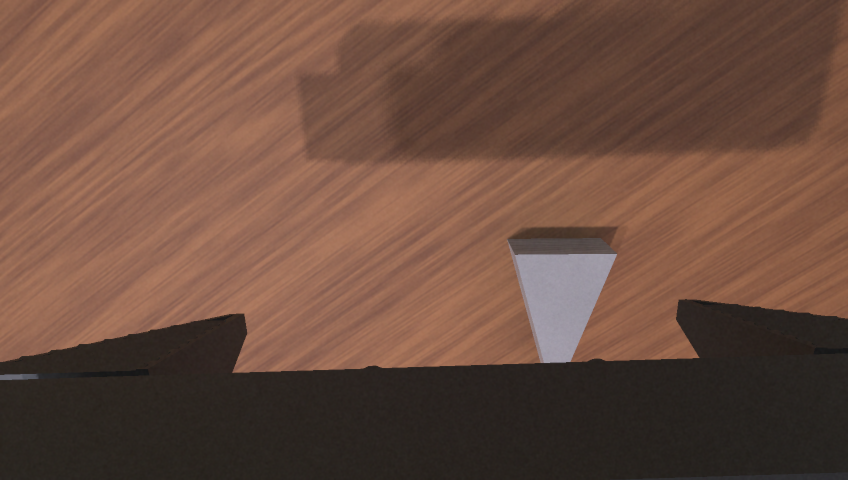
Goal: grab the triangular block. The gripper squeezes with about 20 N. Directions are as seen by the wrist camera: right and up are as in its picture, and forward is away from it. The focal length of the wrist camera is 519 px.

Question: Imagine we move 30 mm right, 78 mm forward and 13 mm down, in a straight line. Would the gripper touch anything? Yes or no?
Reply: No

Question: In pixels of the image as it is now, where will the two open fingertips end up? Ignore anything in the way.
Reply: [386, 324] and [655, 316]

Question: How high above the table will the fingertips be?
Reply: 25 mm

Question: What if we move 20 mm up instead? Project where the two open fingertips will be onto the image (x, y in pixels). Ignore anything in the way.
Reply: [246, 242] and [678, 228]

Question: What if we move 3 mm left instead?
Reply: [233, 325] and [664, 311]
